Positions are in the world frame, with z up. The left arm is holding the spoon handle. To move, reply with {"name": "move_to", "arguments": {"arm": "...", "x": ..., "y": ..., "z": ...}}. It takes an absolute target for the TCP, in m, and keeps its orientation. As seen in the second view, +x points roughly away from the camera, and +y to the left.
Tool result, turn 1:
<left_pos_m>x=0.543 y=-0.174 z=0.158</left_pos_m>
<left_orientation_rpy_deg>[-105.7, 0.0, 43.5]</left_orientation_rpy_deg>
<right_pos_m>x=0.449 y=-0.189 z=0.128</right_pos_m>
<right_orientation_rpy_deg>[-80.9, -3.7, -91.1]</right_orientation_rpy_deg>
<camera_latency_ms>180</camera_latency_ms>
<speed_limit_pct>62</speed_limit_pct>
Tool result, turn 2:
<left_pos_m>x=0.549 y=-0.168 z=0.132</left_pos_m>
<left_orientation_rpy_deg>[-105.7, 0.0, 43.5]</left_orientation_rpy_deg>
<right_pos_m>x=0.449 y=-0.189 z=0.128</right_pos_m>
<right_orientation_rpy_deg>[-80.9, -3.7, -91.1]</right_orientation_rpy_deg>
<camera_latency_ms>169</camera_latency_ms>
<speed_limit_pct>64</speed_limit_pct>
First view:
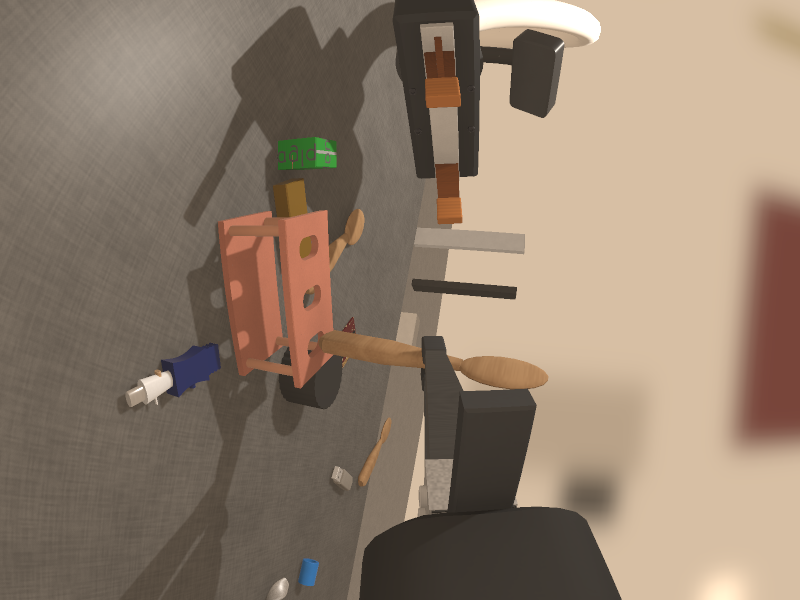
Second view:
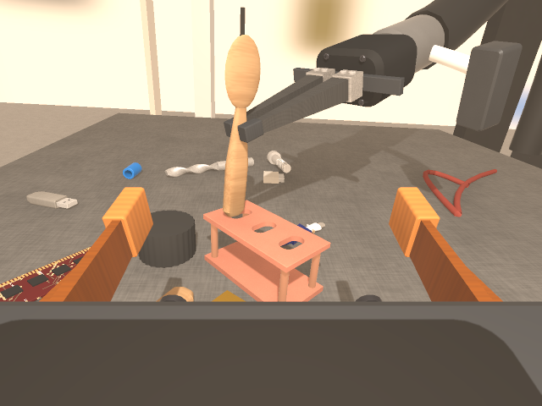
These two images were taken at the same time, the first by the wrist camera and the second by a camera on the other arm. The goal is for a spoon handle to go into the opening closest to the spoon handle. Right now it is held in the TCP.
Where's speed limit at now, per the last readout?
64%

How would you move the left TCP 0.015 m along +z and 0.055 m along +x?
{"name": "move_to", "arguments": {"arm": "left", "x": 0.604, "y": -0.168, "z": 0.147}}
